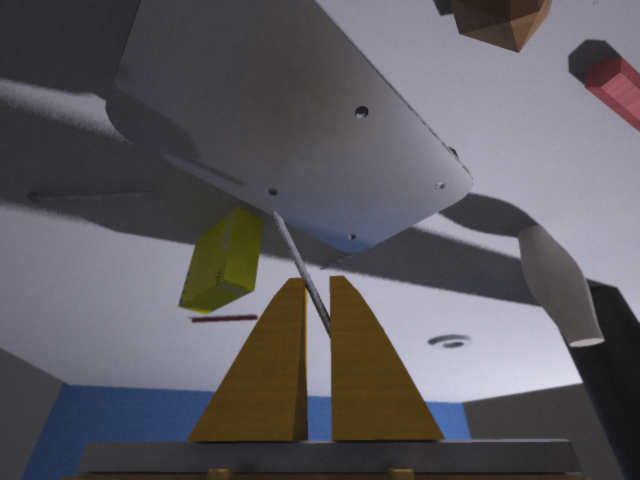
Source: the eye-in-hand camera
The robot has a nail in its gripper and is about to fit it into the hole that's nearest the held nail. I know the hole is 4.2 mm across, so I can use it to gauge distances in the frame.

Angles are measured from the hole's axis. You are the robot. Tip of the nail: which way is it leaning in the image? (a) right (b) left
b

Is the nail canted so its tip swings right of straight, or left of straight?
Left

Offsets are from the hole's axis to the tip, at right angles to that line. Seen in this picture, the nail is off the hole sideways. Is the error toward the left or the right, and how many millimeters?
Toward the right, 1.5 mm

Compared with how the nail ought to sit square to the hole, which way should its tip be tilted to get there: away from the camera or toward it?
Toward it

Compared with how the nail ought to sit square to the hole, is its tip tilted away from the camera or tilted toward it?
Away from the camera

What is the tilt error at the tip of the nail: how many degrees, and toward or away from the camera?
6° away from the camera

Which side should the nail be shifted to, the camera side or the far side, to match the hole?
The camera side, 1.4 mm.

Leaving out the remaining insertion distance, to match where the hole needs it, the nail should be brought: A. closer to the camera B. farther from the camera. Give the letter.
A
